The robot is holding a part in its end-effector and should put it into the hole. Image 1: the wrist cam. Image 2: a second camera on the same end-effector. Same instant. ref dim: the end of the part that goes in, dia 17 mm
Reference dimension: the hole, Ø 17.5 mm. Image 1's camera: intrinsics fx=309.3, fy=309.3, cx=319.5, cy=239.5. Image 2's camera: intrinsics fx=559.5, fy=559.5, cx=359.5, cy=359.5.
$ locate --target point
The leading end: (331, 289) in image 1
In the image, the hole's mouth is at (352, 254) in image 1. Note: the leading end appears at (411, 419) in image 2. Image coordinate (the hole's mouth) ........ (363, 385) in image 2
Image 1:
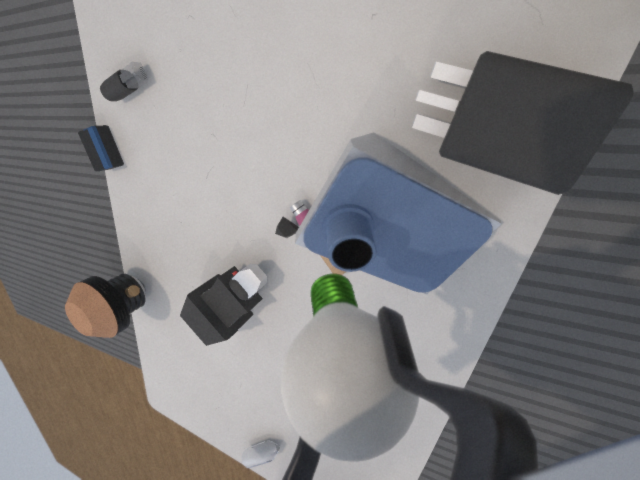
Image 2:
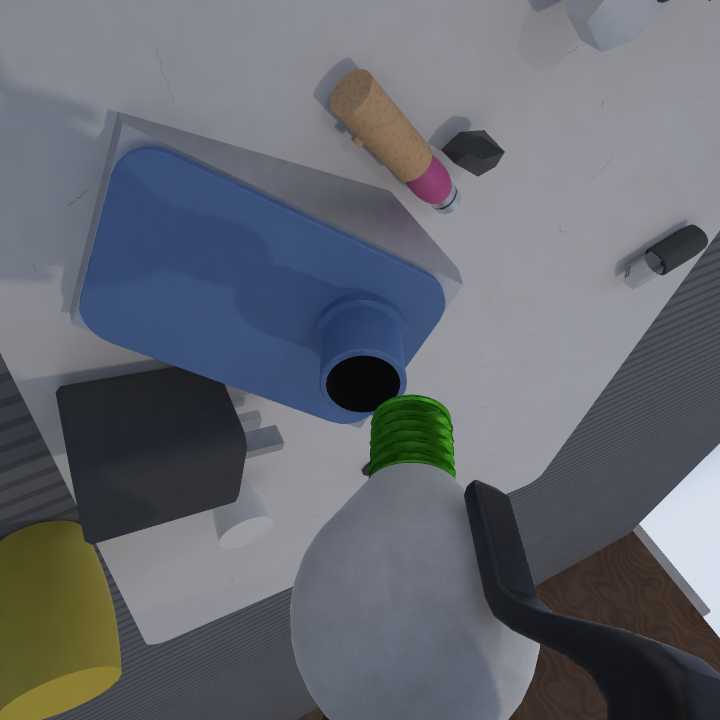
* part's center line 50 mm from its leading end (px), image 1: (356, 416)
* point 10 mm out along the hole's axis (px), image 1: (354, 270)
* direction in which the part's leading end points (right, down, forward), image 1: [-0.10, -0.51, 0.85]
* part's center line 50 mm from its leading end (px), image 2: (413, 686)
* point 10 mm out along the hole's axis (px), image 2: (364, 414)
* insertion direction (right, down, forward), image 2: [-0.02, -0.61, 0.79]
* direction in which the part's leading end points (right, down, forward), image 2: [0.06, -0.69, 0.72]
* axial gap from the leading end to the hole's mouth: 16 mm
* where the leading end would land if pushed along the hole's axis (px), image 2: (405, 371)
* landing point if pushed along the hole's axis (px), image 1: (329, 262)
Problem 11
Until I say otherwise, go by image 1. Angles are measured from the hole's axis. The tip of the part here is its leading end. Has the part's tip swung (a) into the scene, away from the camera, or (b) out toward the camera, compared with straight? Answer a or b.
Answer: a
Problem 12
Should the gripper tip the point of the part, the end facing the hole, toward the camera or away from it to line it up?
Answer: Toward the camera
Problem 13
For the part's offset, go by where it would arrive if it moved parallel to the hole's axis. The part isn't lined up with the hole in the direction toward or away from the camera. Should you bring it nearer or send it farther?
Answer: Nearer
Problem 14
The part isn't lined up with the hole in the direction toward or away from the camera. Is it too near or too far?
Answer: Too far
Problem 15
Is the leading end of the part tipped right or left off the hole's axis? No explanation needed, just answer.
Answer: left
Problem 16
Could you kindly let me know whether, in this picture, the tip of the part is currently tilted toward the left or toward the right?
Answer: The tip is tilted toward the left.
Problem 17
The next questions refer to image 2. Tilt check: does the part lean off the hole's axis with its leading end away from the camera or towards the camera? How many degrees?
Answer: towards, 6 deg
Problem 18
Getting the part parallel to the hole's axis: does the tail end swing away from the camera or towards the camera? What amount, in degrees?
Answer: towards, 6 deg
